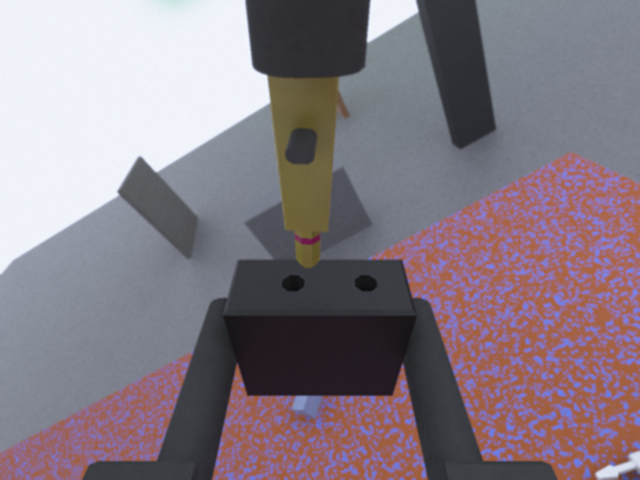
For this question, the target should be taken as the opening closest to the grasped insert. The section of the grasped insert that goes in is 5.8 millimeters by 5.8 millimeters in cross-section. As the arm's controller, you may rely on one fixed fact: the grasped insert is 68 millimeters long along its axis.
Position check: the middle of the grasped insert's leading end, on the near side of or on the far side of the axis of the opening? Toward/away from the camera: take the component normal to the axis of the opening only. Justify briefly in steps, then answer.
Tip at [308, 262], opening at [293, 283]
Gap along the axis ≈ 10.4 mm
Pushed straight in, it lands at [309, 290]
Its miss has a component of 7.9 px to the near side
Scale that way ≈ 2.75 px/mm
Offset = 7.9 / 2.75 = 2.9 mm
Answer: near side

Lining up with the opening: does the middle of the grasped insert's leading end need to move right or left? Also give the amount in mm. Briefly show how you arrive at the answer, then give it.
Tip at [308, 262], opening at [293, 283]
Gap along the axis ≈ 10.4 mm
Pushed straight in, it lands at [309, 290]
Its miss has a component of 15.6 px right
Scale that way ≈ 3.65 px/mm
Offset = 15.6 / 3.65 = 4.3 mm
Answer: left, 4.3 mm

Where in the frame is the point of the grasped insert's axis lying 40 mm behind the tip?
[305, 97]

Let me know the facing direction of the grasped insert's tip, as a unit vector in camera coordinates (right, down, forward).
[-0.01, 0.77, 0.64]

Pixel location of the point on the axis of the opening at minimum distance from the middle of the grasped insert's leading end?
[291, 255]

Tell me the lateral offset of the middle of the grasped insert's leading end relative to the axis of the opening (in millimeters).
5.1 mm
